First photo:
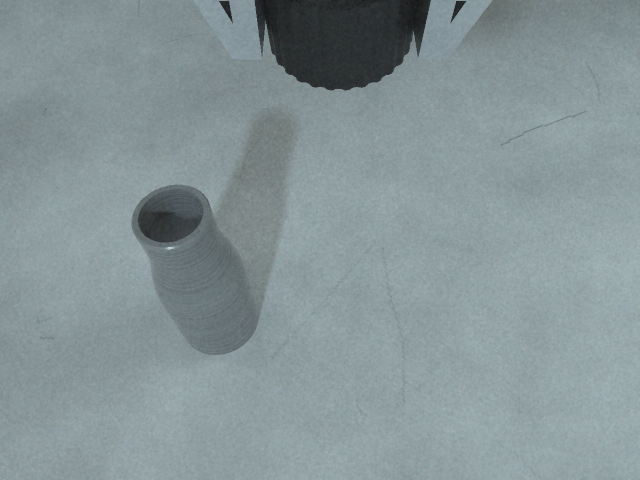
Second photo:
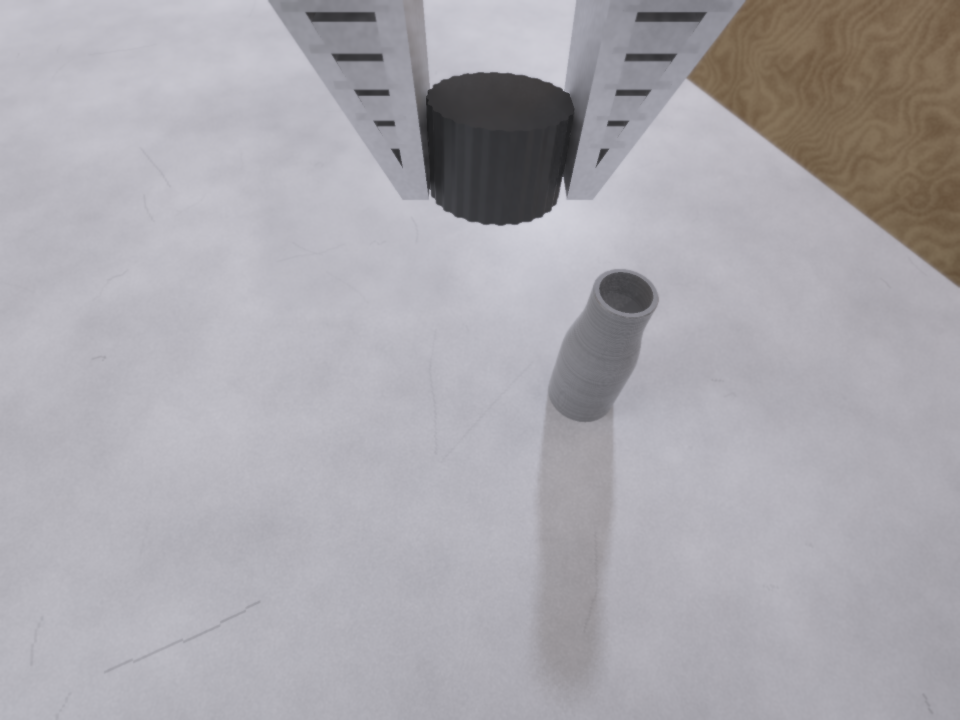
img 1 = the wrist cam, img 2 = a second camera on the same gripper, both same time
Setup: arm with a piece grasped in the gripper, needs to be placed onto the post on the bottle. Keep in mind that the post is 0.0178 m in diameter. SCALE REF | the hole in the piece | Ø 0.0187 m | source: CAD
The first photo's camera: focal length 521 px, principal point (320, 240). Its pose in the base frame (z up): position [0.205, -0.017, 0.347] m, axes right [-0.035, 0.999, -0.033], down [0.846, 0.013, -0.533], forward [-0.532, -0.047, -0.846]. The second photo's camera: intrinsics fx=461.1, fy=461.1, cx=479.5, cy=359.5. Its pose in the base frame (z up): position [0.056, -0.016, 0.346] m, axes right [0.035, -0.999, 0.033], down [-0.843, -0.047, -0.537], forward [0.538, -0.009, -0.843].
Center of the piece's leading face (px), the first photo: (340, 33)
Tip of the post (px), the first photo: (170, 214)
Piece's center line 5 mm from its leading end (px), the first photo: (340, 9)
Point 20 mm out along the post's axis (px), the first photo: (141, 154)
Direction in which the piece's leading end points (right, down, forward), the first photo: [0.05, 0.41, 0.91]
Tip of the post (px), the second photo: (626, 292)
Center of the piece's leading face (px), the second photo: (494, 189)
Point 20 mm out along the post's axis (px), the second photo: (651, 235)
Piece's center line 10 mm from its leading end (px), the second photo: (498, 134)
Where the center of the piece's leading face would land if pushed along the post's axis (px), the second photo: (485, 316)
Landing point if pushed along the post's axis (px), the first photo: (340, 178)
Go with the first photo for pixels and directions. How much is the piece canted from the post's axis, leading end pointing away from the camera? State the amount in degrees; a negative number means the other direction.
8
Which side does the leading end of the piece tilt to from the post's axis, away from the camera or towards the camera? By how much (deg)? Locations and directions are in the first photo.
8 deg away
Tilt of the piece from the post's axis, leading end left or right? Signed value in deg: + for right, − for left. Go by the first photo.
3
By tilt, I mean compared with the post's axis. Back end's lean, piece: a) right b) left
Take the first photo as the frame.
b
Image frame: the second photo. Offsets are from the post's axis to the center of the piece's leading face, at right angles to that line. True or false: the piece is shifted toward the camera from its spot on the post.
True
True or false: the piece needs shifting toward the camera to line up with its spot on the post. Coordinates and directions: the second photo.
False
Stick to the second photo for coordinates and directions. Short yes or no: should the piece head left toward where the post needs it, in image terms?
No
